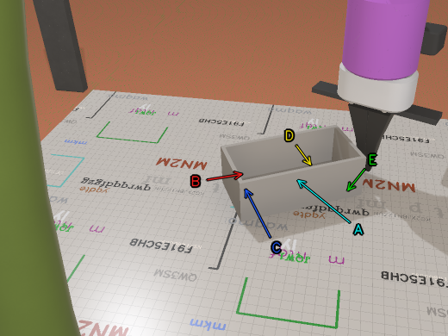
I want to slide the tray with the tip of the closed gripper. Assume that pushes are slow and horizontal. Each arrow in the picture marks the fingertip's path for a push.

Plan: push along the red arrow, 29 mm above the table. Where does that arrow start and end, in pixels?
From (207, 179) to (241, 174)

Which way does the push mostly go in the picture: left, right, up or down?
right

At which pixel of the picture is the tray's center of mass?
(291, 174)

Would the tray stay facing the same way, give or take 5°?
Yes.
